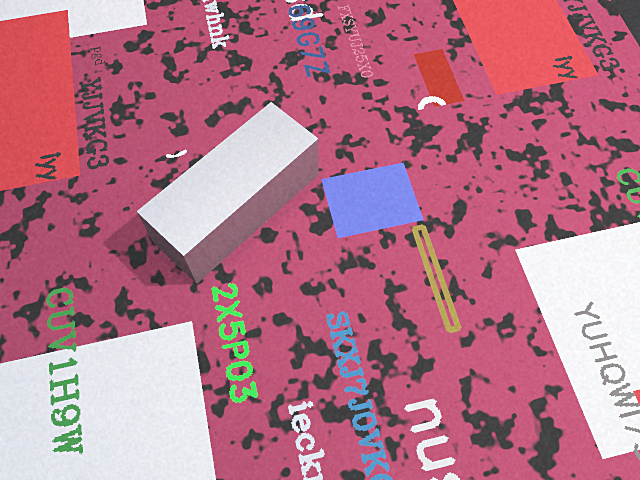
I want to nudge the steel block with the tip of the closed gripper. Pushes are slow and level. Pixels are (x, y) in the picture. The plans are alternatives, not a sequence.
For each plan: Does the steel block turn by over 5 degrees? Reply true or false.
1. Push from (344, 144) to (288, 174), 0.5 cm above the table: false
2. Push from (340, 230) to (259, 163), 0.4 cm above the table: true
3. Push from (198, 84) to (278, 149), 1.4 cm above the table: true
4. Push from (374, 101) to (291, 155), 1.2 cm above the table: false
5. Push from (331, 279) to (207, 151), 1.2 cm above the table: true
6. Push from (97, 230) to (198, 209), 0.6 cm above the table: true
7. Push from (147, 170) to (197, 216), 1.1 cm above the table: true
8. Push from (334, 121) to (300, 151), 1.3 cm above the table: false
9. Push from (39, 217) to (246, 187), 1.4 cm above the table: true
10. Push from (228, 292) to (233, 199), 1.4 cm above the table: true
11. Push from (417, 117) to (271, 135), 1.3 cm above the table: true
